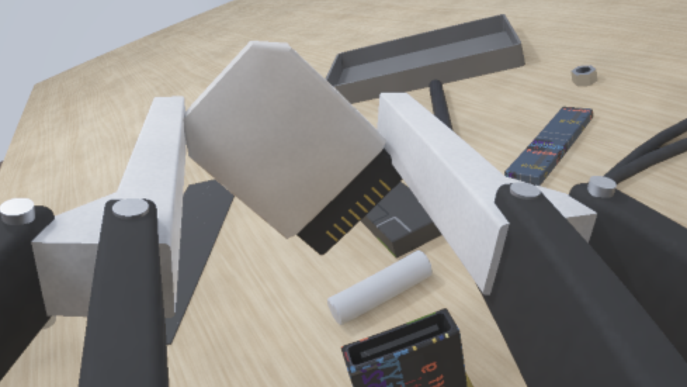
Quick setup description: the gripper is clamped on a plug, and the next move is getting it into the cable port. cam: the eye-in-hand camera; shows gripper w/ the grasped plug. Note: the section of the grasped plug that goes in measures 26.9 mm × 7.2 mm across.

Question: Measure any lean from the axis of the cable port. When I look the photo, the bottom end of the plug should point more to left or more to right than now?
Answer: left
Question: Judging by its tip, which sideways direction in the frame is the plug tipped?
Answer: Right
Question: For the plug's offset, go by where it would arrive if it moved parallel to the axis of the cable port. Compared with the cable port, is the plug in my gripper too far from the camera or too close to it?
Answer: It's too far from the camera.
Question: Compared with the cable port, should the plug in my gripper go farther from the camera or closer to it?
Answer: It should go closer to the camera.
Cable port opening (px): x=399, y=339
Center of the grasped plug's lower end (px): x=361, y=210
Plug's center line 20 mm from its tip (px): x=299, y=154
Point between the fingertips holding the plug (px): x=284, y=120
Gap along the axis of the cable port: 41 mm
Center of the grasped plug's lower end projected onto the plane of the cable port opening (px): x=395, y=337
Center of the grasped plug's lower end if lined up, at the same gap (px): x=366, y=211
